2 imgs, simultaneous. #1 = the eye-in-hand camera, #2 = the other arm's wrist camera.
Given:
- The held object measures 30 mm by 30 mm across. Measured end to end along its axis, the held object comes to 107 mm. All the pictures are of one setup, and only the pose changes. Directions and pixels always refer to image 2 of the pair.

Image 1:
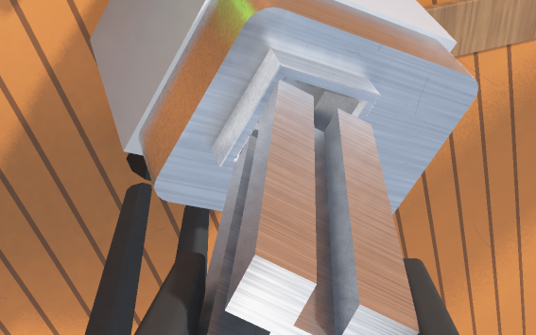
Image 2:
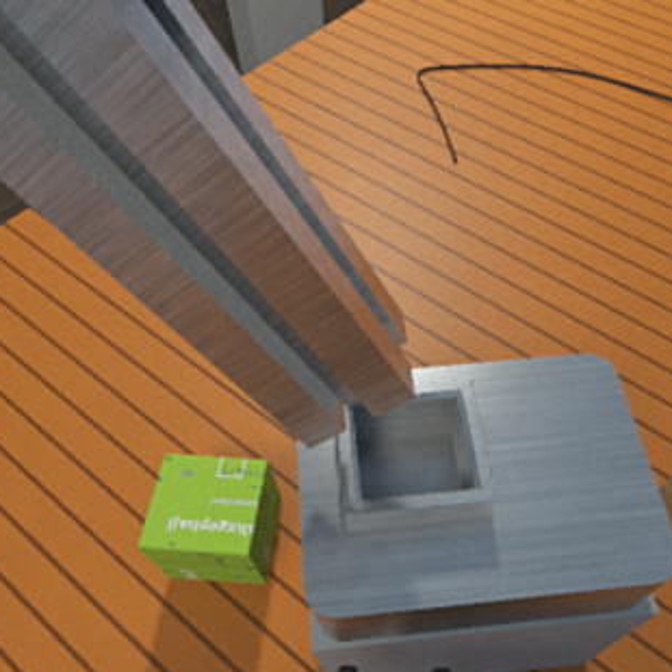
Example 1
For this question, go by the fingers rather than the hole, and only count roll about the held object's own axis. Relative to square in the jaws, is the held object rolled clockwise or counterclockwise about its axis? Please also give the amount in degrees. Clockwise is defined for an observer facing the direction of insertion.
clockwise, 26°
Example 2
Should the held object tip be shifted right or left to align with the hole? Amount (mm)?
right, 13.9 mm

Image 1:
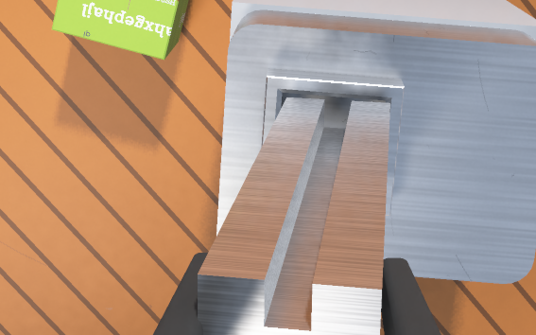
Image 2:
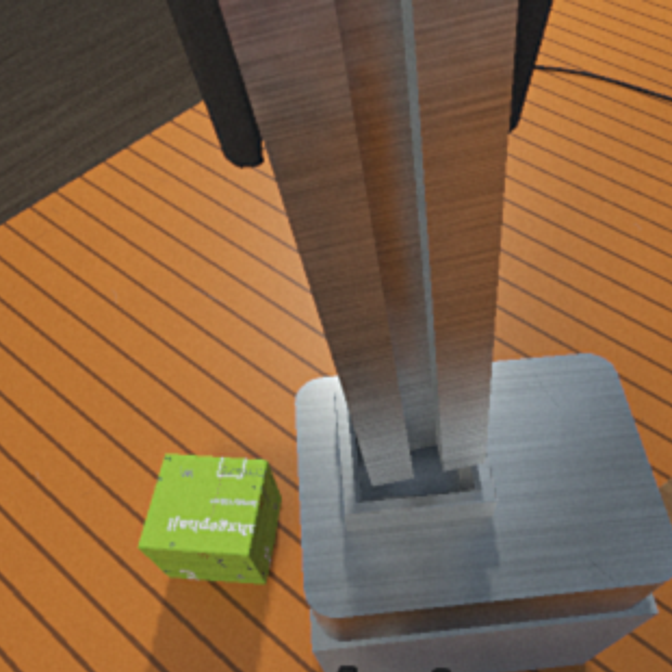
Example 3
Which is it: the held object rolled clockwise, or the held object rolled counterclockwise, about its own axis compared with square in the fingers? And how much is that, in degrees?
0°
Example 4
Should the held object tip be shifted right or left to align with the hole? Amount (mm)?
left, 1.5 mm

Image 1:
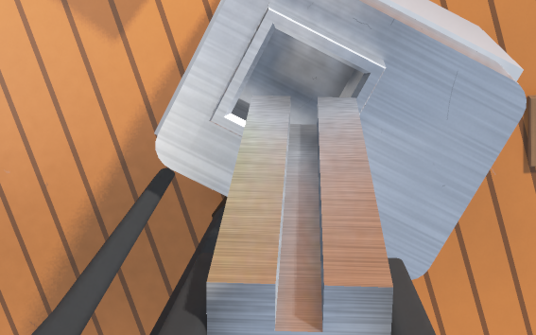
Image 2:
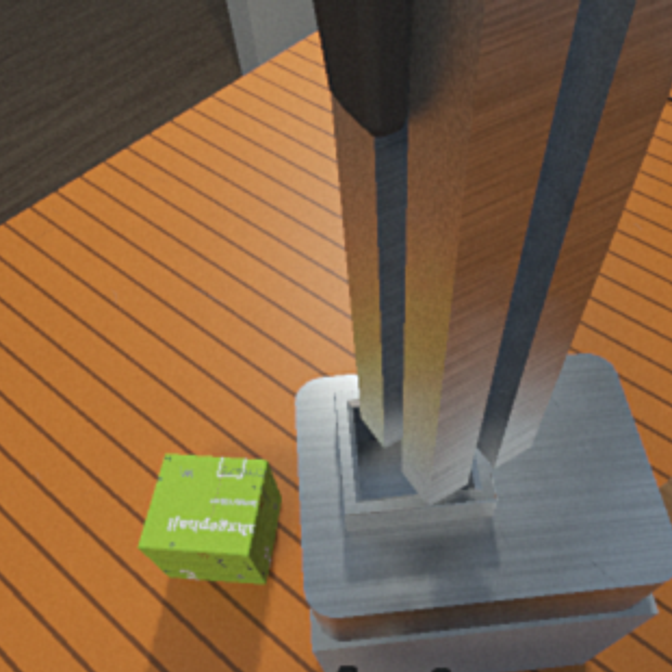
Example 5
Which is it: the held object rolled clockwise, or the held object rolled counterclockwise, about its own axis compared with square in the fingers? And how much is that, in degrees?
0°
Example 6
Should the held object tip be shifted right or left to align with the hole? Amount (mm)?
left, 8.3 mm

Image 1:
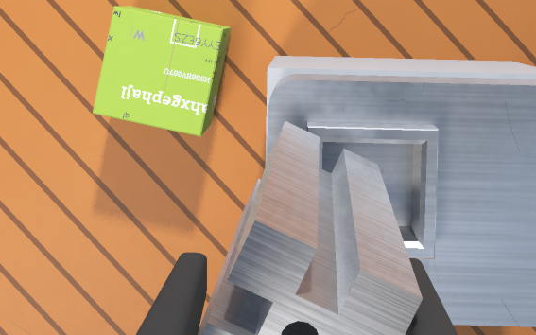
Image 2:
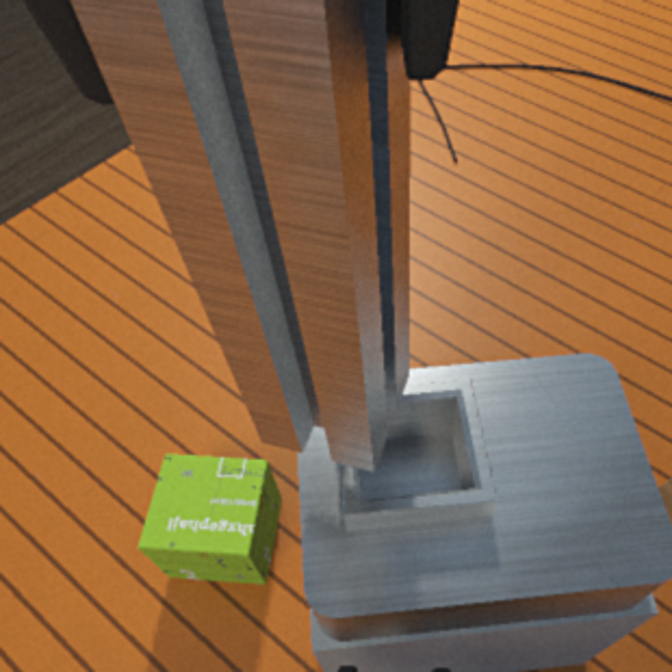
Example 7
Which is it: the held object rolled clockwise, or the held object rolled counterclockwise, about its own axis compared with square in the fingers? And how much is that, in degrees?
clockwise, 24°
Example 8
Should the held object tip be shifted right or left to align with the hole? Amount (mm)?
right, 19.4 mm

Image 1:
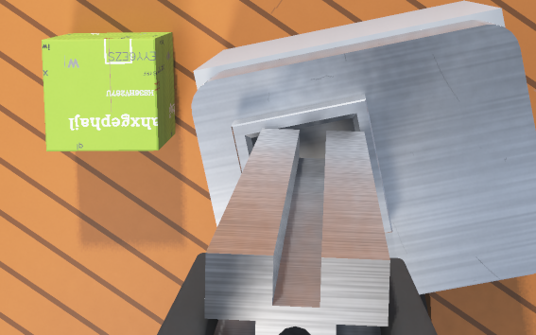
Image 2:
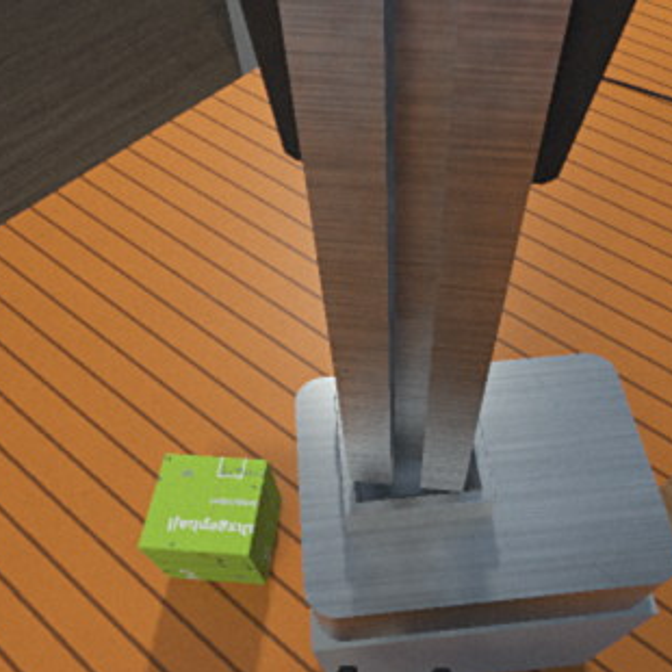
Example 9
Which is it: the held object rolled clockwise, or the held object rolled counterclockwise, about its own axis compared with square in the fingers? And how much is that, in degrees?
0°
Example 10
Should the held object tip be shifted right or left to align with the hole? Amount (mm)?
0.0 mm

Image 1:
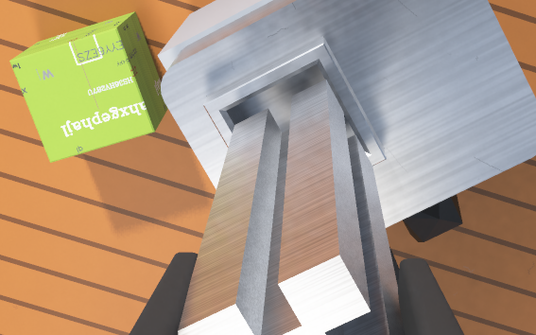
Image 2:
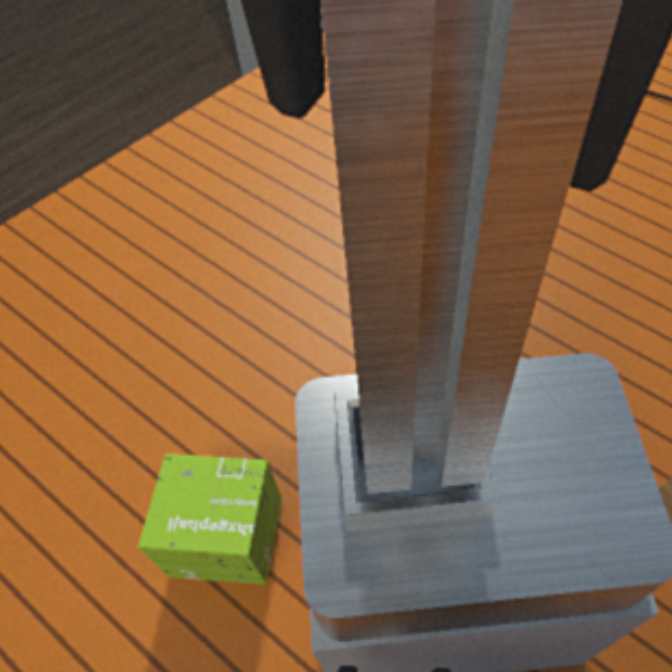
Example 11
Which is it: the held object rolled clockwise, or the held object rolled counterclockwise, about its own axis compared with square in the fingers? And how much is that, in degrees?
counterclockwise, 29°
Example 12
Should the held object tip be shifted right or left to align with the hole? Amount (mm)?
left, 1.9 mm
